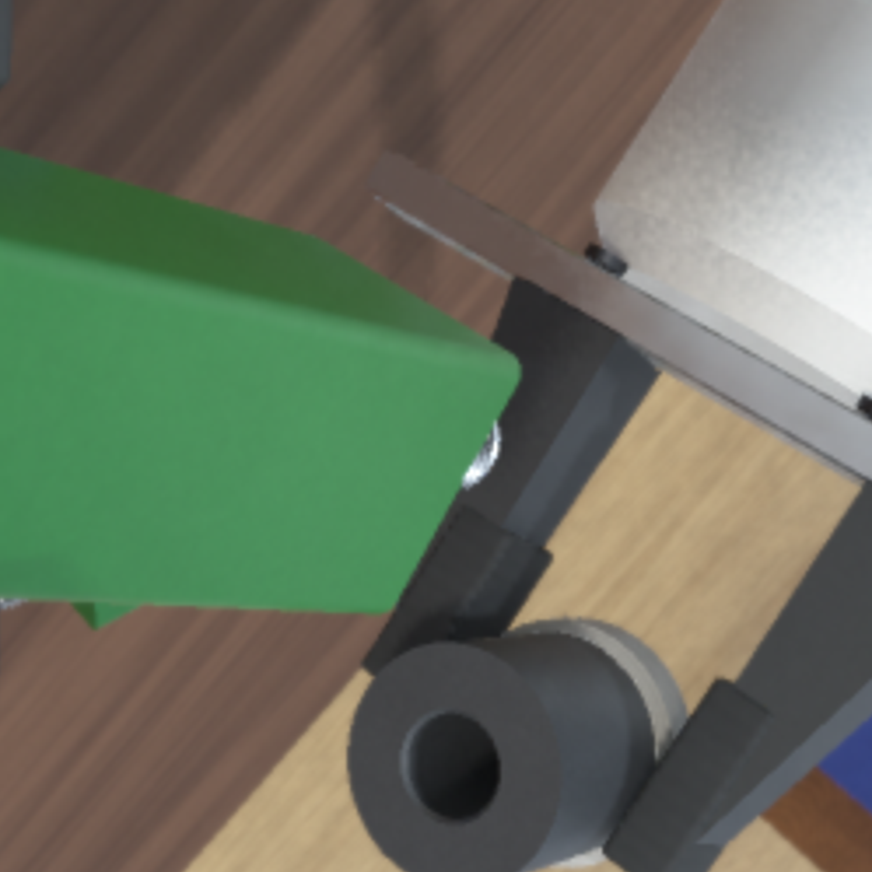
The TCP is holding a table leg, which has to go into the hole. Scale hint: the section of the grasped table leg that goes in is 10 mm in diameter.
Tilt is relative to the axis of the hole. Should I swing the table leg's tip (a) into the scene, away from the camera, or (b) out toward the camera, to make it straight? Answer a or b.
b

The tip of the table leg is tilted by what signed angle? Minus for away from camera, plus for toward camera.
-5°

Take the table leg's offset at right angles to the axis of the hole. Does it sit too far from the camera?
No.

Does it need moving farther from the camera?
Yes.

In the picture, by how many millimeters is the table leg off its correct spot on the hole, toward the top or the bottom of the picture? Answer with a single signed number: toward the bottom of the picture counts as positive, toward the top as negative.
-32.6 mm

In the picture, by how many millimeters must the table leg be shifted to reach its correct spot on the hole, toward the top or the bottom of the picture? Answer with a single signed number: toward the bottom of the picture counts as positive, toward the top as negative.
+32.6 mm
